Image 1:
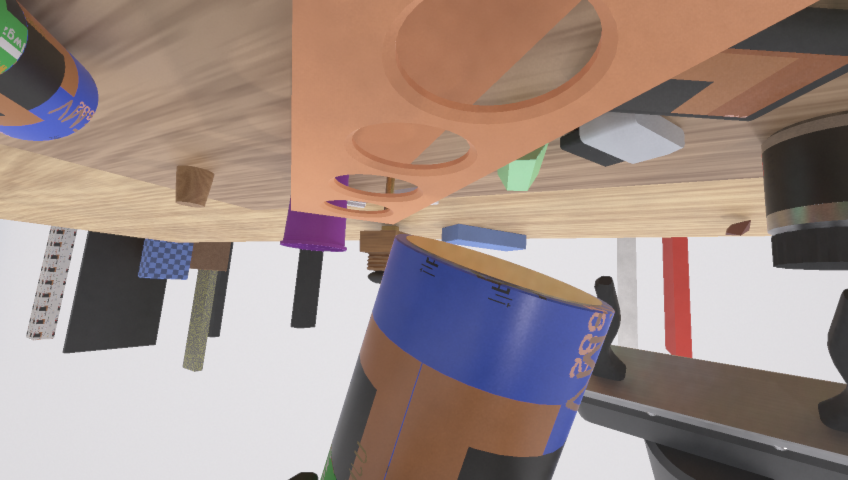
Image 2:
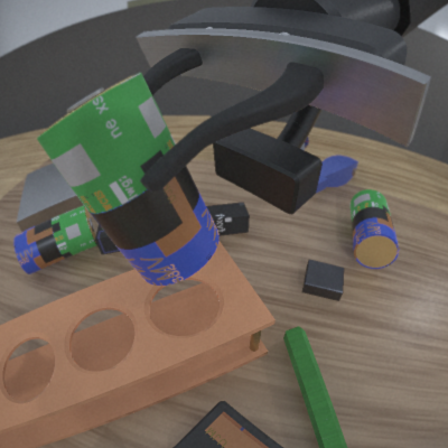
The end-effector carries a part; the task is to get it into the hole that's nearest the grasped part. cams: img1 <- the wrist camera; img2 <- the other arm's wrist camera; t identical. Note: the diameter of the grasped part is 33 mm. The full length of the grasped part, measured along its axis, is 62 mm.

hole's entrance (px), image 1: (491, 71)
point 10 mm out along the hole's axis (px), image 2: (180, 288)
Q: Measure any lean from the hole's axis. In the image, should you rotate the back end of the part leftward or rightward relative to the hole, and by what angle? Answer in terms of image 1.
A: Rightward, 16°
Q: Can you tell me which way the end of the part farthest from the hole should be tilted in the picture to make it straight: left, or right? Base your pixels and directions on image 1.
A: Right
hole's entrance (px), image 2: (183, 302)
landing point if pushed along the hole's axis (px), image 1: (506, 67)
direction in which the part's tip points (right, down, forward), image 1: [0.30, -0.95, -0.09]
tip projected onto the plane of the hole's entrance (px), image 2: (188, 303)
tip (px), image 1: (498, 265)
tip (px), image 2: (178, 250)
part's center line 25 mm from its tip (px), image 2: (144, 198)
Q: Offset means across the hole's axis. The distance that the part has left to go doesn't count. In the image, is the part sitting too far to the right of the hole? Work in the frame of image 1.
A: Yes
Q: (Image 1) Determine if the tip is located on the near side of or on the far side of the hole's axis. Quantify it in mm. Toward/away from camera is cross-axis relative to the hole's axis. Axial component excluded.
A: 0.7 mm to the near side
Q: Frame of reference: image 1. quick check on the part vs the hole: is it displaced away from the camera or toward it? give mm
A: toward the camera, 0.7 mm
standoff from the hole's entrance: 33.1 mm
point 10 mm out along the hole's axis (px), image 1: (489, 126)
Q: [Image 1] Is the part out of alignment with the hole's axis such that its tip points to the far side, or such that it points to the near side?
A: near side
